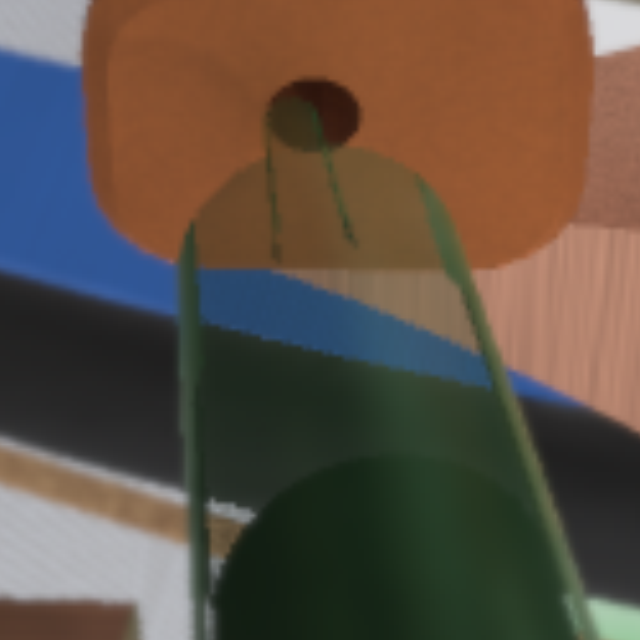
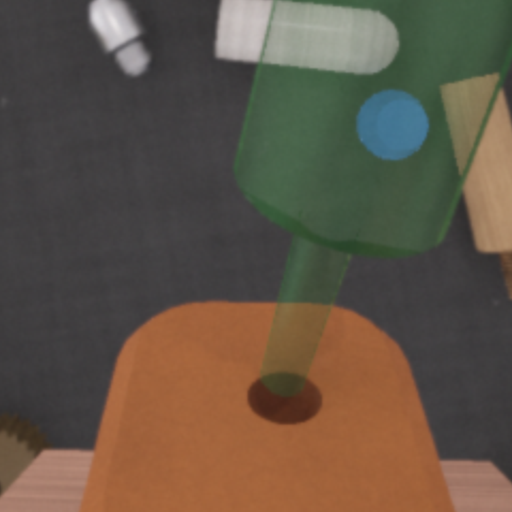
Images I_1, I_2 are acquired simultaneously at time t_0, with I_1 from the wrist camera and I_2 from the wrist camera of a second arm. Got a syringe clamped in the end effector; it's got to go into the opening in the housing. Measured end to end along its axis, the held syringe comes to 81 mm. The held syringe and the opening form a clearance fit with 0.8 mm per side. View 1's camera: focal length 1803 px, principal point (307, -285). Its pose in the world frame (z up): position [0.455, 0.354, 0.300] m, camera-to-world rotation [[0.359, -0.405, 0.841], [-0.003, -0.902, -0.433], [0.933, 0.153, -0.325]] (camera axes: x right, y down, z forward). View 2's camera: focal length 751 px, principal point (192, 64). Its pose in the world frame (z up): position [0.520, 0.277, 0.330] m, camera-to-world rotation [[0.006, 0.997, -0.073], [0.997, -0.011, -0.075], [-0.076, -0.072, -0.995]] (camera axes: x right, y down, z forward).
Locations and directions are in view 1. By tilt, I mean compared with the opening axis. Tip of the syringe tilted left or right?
Left
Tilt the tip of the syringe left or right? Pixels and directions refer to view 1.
Right
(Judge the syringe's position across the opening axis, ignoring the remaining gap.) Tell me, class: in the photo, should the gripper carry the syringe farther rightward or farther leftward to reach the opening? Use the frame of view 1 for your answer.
It should carry it farther rightward.
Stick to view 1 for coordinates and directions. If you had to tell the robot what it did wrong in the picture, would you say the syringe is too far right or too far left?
I'd say it's too far left.
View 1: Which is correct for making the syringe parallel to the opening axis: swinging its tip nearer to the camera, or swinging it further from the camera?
Nearer
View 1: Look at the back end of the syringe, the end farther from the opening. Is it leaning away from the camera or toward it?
Toward it
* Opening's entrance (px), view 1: (314, 116)
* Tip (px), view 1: (290, 123)
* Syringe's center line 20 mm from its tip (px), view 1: (322, 287)
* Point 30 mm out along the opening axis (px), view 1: (302, 494)
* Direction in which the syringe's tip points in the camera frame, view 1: [-0.10, -0.22, 0.97]
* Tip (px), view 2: (281, 379)
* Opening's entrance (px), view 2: (284, 397)
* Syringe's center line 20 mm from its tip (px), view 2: (343, 174)
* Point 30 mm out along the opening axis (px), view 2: (285, 37)
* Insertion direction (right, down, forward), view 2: [0.03, 0.96, 0.27]
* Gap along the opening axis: 1 mm
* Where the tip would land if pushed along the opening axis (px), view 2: (281, 384)
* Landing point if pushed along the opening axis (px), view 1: (290, 117)
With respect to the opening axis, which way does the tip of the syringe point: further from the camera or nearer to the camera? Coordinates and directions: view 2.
Further
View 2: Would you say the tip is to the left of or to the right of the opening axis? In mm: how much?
0 mm
